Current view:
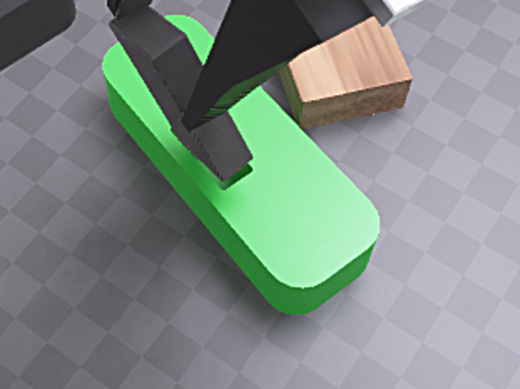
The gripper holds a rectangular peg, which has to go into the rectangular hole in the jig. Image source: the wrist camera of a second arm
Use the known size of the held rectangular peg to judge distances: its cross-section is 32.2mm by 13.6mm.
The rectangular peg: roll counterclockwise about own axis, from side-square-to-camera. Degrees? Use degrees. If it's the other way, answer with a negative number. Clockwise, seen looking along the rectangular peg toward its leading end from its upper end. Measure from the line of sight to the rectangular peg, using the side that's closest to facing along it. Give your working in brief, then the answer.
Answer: Across its leading end, its midline runs from (203, 160) to (229, 140)
Square to the camera, that would run from (201, 158) to (230, 142)
So it's rolled about 11° counterclockwise
So: 11
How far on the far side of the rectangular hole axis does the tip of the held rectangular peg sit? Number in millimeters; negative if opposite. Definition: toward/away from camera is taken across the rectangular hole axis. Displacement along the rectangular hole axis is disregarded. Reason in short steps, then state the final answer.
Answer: Leading end at (216, 150), rectangular hole at (211, 149)
Gap along the axis ≈ 11.8 mm
Pushed straight in, it lands at (216, 167)
Its miss has a component of 17.9 px toward the camera
Scale that way ≈ 2.41 px/mm
Offset = 17.9 / 2.41 = 7.4 mm
So: -7.4
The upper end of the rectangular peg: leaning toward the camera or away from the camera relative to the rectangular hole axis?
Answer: away
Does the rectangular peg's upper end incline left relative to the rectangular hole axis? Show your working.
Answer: Leading end at (216, 150)
50 mm back along its center line: (154, 44)
If it were straight, that would be at (215, 66)
The difference has a component of 61.1 px left
At about 3.28 px/mm, that's 61.1 / 3.28 = 18.6 mm
Its upper end leans asin(18.6 / 50) = 22° that way, so its leading end points right
So: yes
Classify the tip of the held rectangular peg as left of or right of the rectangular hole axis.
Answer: right
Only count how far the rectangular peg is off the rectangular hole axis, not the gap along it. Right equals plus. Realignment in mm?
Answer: -1.9 mm
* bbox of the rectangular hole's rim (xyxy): [168, 109, 254, 191]
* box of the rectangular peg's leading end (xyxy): [183, 121, 252, 181]
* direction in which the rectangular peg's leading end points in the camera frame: [0.40, 0.68, 0.61]
